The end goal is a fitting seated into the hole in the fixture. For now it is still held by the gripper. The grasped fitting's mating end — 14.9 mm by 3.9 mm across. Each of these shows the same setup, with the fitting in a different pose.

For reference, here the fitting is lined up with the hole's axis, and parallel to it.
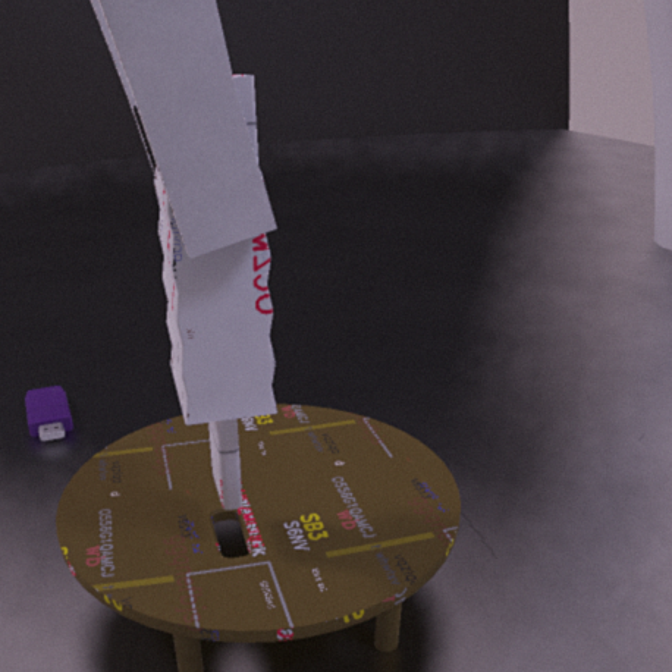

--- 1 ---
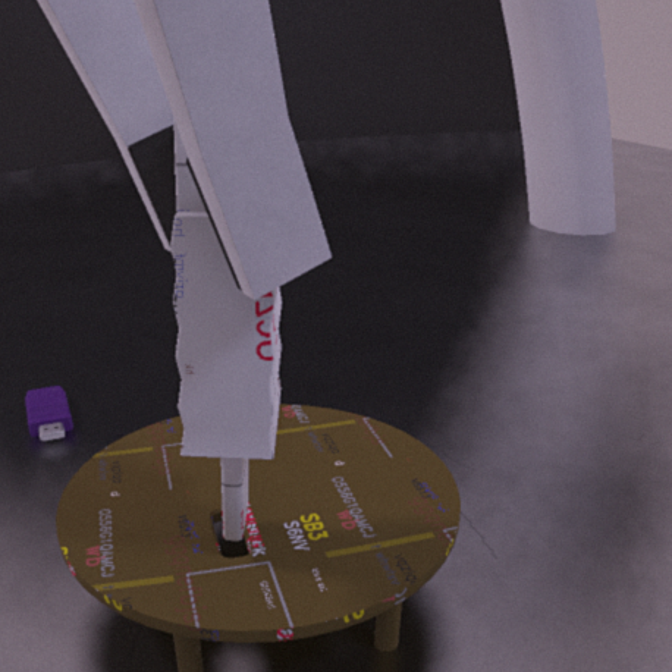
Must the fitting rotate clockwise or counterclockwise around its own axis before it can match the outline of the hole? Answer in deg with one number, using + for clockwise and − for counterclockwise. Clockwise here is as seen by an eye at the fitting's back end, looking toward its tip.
-15.6
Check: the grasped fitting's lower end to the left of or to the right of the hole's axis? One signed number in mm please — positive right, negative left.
1.4
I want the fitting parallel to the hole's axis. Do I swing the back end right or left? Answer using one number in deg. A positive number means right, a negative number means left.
-2.4
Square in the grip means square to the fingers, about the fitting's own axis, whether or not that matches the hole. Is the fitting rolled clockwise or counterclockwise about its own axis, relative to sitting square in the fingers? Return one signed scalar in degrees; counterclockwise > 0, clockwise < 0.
-29.3
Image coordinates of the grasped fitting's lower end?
[236, 519]
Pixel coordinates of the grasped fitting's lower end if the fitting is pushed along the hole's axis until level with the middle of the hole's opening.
[237, 538]

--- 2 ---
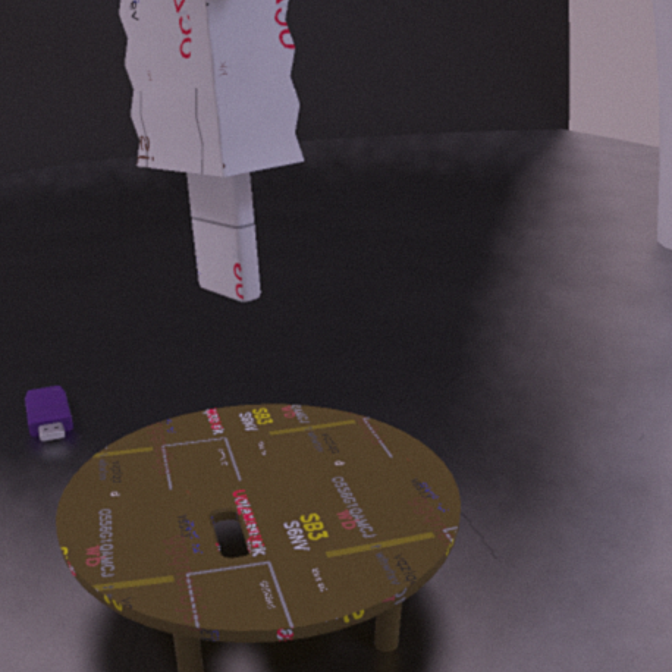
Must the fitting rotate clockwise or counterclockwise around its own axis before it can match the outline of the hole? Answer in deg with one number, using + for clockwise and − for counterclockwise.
25.5
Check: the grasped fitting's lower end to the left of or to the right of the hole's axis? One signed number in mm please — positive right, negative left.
2.9
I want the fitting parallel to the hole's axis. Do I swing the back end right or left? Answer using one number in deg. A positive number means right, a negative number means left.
2.1
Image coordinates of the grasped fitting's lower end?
[229, 291]
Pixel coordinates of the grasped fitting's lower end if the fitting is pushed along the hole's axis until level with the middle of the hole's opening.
[244, 533]

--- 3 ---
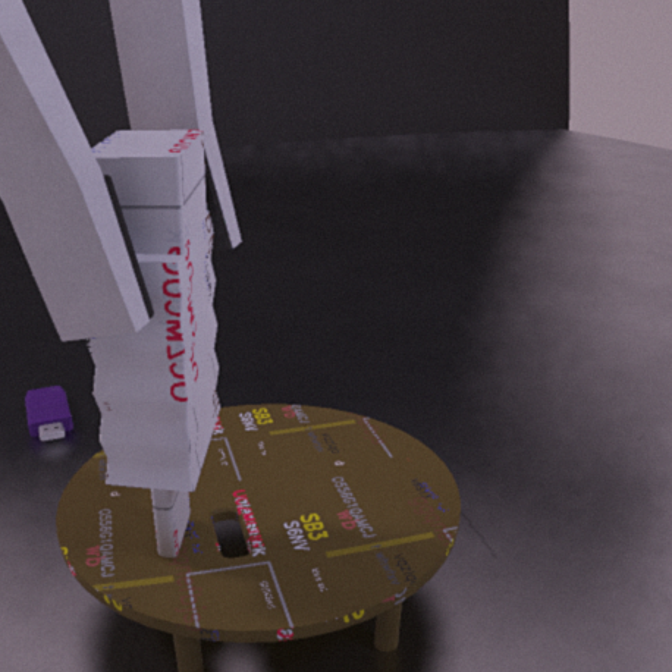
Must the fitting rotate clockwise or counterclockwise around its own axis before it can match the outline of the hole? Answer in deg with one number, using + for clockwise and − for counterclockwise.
-18.5
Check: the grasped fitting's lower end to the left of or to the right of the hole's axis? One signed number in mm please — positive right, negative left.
-11.5
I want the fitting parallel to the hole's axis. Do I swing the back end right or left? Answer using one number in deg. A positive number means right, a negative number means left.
-1.4
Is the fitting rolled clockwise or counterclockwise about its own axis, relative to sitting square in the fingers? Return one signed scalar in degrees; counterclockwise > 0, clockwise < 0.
13.2
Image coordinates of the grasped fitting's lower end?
[174, 533]
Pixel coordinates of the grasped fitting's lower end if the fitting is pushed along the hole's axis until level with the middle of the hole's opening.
[175, 539]

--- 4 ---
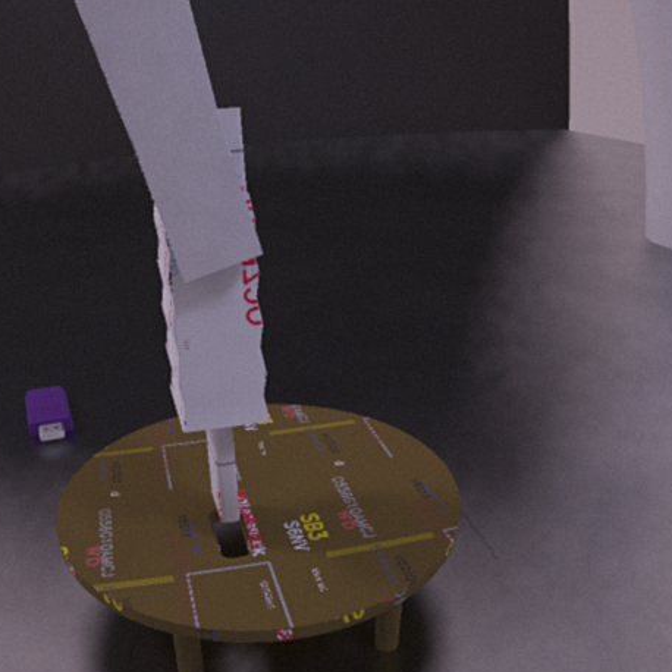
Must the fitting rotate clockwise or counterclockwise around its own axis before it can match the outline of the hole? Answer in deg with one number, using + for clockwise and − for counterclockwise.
0.0
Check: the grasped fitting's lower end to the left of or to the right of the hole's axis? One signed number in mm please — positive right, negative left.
-0.5
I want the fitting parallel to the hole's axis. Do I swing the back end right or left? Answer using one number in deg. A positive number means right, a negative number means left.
0.9
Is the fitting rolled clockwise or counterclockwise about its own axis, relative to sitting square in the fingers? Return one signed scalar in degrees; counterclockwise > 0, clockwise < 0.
0.0
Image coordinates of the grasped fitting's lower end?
[225, 506]
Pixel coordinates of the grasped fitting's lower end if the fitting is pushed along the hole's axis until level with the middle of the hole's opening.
[227, 521]

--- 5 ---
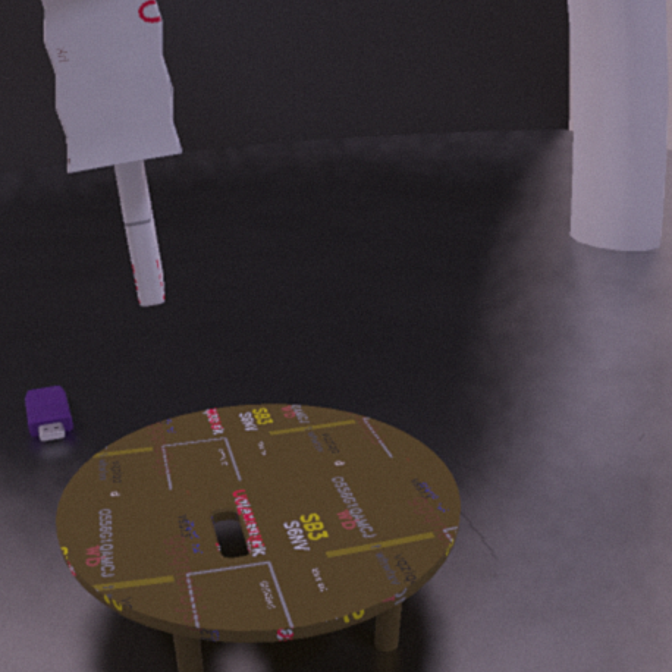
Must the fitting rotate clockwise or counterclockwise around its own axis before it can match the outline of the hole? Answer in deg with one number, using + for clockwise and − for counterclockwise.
-3.5
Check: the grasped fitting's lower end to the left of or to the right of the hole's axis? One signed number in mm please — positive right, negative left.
-10.3
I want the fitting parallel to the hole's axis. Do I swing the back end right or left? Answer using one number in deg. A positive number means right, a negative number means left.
4.7
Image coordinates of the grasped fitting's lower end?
[152, 291]
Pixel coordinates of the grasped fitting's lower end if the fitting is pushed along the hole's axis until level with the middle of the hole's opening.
[182, 571]

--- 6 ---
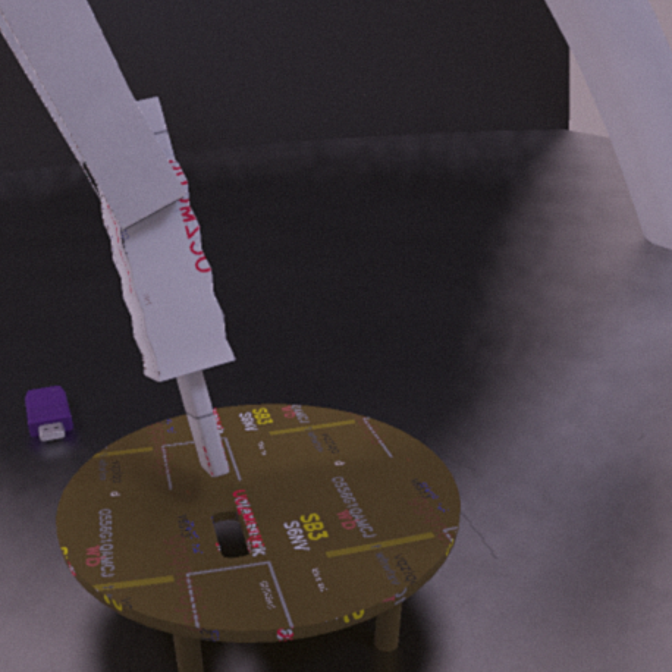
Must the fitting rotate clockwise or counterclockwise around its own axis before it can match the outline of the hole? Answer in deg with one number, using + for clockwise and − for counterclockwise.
6.0
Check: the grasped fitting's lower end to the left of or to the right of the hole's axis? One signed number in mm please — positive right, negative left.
-2.2
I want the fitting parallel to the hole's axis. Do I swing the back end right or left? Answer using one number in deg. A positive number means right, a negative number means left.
11.0
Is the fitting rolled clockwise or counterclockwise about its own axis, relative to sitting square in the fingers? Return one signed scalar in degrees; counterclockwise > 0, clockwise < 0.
6.0
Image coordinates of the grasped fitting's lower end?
[215, 469]
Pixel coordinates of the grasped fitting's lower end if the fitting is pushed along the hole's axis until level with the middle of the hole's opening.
[217, 497]

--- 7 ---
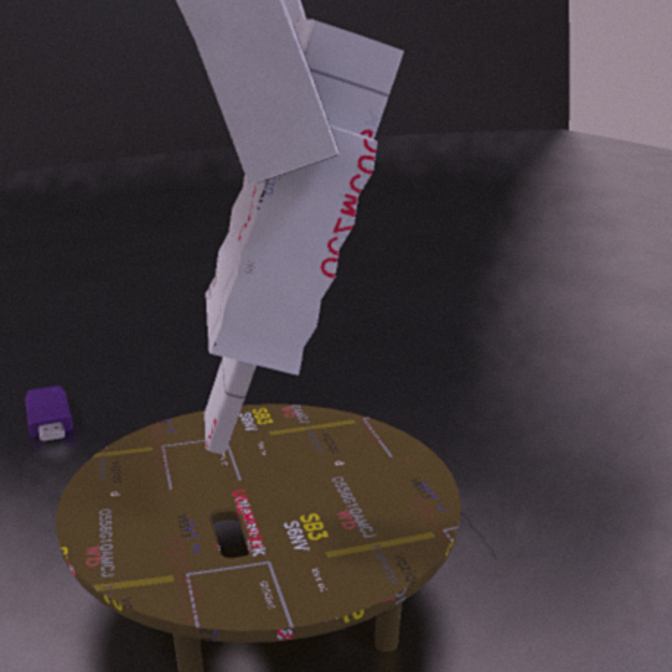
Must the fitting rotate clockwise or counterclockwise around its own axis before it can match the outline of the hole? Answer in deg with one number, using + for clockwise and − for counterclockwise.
-6.2
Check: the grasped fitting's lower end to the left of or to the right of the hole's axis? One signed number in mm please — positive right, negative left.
-1.7
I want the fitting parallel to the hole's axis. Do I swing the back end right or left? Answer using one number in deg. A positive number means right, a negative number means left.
-19.9
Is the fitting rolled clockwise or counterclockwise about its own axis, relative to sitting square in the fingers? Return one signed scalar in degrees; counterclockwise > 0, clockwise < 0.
18.4
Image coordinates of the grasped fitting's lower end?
[214, 433]
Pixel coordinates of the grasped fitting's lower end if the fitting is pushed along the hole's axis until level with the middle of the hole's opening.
[221, 522]
